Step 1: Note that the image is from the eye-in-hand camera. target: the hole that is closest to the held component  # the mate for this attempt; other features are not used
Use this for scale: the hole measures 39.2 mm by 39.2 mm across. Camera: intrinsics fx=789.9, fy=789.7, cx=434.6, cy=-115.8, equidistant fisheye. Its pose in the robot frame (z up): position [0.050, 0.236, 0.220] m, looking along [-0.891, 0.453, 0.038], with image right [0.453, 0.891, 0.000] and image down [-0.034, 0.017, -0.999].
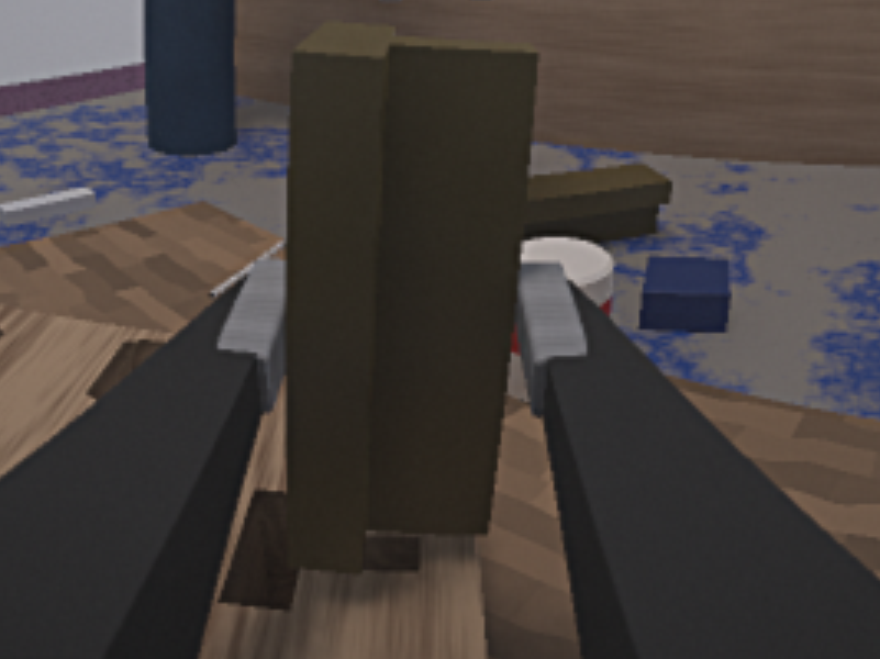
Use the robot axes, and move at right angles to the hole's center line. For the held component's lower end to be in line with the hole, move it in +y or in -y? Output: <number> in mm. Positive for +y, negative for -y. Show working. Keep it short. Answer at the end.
Move right ≈ -14.6 mm, along [0.34, 0.94, 0.00]
Move away from the camera ≈ -0.5 mm, along [-0.94, 0.34, 0.00]
y: -14.6 × 0.94 + -0.5 × 0.34 = -13.9 mm
Final answer: -13.9
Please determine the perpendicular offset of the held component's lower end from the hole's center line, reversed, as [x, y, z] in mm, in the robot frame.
[-4.5, -13.9, 0.0]
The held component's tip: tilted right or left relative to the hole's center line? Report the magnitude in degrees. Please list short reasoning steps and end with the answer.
Tip at x=394, y=516
50 mm back along its center line: x=405, y=325
If it were straight, that would be at x=389, y=327
The difference has a component of 17.0 px right
At about 5.43 px/mm, that's 17.0 / 5.43 = 3.1 mm
Its back end leans asin(3.1 / 50) = 4° that way, so its tip points left
Final answer: left, 4 degrees
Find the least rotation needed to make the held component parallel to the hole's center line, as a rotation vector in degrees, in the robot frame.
[4, -1, 0]
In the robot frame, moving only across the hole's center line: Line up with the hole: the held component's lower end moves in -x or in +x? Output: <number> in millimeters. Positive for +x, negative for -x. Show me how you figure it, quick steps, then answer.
Move right ≈ -14.6 mm, along [0.34, 0.94, 0.00]
Move away from the camera ≈ -0.5 mm, along [-0.94, 0.34, 0.00]
x: -14.6 × 0.34 + -0.5 × -0.94 = -4.5 mm
Final answer: -4.5
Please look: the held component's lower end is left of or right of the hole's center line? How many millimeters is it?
right, 14.6 mm
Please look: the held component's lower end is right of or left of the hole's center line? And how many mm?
right, 14.6 mm
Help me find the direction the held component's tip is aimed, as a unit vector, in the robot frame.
[-0.01, -0.06, -1.00]
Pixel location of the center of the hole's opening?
x=327, y=550
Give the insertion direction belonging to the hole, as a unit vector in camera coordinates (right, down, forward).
[0.00, 1.00, -0.04]
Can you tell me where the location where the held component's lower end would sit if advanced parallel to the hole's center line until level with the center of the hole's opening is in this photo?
x=395, y=546
